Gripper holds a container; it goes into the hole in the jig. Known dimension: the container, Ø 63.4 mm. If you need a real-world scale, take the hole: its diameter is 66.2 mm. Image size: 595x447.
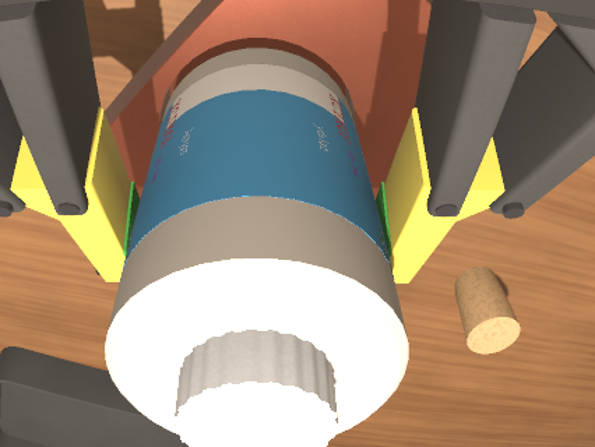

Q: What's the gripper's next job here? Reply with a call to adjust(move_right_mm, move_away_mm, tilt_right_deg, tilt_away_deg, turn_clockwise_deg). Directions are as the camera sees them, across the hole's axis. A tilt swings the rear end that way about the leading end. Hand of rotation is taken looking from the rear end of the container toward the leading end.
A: adjust(0.0, -0.2, 0, 0, 0)
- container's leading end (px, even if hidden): (258, 133)
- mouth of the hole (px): (258, 129)
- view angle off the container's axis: 30 degrees
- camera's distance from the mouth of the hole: 19.8 cm
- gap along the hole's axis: 3.0 mm
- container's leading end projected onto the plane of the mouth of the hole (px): (258, 129)
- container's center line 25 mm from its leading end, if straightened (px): (257, 175)
